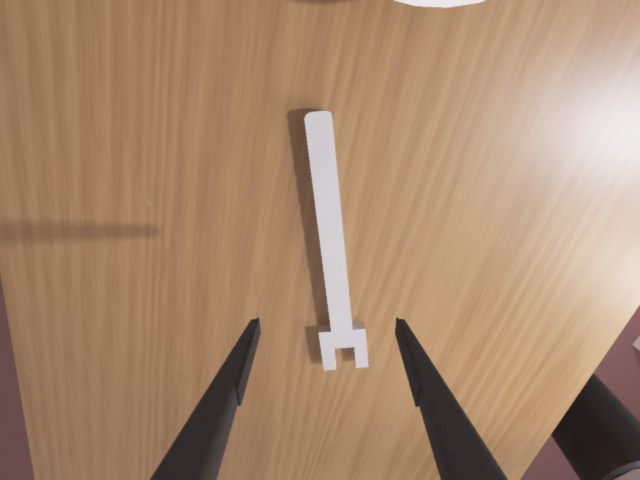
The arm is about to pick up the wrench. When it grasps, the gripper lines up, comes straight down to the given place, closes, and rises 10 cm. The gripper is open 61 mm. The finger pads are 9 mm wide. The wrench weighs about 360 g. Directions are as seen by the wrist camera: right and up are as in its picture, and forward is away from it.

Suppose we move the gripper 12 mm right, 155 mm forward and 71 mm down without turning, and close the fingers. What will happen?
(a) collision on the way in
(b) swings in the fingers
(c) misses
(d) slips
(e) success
b

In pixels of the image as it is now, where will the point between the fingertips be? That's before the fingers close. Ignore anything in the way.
[336, 362]

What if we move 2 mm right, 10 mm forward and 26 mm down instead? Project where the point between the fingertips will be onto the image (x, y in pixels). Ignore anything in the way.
[332, 374]

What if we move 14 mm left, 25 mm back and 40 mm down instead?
[291, 446]

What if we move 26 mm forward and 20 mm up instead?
[326, 275]

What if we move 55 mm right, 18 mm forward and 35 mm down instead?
[436, 386]
